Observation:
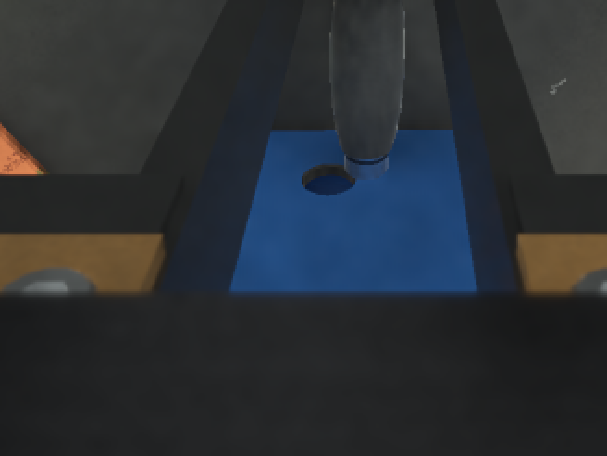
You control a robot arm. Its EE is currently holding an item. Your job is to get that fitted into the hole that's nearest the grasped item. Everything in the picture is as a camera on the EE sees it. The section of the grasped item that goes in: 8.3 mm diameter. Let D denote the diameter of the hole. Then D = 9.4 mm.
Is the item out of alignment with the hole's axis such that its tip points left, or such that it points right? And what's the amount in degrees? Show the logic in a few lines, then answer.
Tip at (365, 167)
30 mm back along its center line: (368, 23)
If it were straight, that would be at (365, 20)
The difference has a component of 2.4 px right
At about 5.61 px/mm, that's 2.4 / 5.61 = 0.4 mm
Its rear end leans asin(0.4 / 30) = 1° that way, so its tip points left
So: 1° left
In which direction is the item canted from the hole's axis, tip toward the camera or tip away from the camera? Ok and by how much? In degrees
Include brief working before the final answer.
Tip at (365, 167)
30 mm back along its center line: (368, 23)
If it were straight, that would be at (365, 20)
The difference has a component of 2.9 px toward the camera
At about 2.22 px/mm, that's 2.9 / 2.22 = 1.3 mm
Its rear end leans asin(1.3 / 30) = 2° that way, so its tip points away from the camera
So: 2° away
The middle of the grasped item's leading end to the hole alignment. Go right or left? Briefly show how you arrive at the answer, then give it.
Tip at (365, 167), hole at (328, 178)
Gap along the axis ≈ 0.4 mm
Pushed straight in, it lands at (365, 169)
Its miss has a component of 37.2 px right
Scale that way ≈ 5.33 px/mm
Offset = 37.2 / 5.33 = 7.0 mm
So: left
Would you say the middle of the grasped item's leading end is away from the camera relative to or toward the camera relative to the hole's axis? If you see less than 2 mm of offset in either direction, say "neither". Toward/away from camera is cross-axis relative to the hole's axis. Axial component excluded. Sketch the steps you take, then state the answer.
Tip at (365, 167), hole at (328, 178)
Gap along the axis ≈ 0.4 mm
Pushed straight in, it lands at (365, 169)
Its miss has a component of 8.6 px away from the camera
Scale that way ≈ 3.02 px/mm
Offset = 8.6 / 3.02 = 2.8 mm
So: away
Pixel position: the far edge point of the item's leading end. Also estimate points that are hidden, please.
(365, 155)
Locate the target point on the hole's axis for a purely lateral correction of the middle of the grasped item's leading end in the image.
(328, 177)
